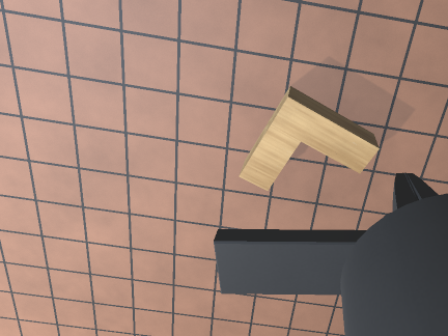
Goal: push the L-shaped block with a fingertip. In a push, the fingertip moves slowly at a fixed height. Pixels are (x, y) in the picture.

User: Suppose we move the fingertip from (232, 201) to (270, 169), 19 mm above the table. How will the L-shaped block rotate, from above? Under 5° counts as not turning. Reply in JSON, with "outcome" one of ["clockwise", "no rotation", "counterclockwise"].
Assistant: {"outcome": "no rotation"}
